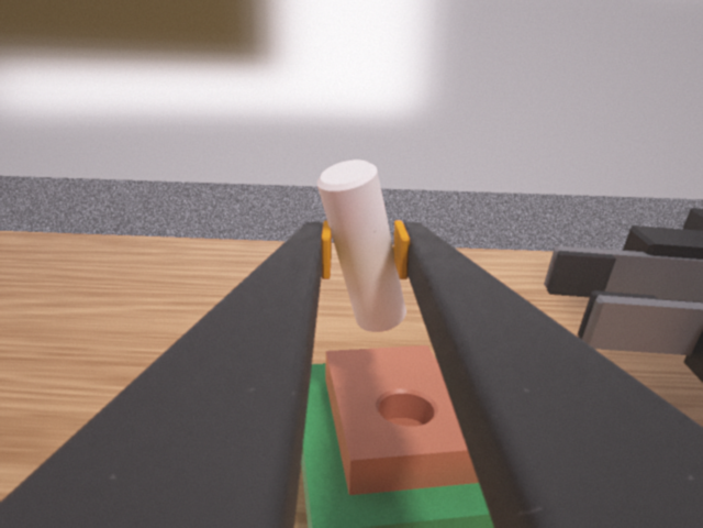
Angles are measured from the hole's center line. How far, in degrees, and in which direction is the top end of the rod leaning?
13° to the left
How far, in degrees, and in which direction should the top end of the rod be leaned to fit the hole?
13° to the right
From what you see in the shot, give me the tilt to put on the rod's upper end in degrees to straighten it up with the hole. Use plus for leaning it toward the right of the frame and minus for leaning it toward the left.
13°
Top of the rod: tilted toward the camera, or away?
Toward
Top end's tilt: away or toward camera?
toward
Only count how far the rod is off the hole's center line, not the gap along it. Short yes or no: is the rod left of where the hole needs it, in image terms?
Yes
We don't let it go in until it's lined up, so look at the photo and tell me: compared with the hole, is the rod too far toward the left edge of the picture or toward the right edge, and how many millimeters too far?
Toward the left edge, 8.4 mm
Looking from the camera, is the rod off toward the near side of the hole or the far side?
Far side
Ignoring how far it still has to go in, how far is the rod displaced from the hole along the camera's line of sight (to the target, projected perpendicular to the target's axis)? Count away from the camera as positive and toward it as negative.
+12.2 mm
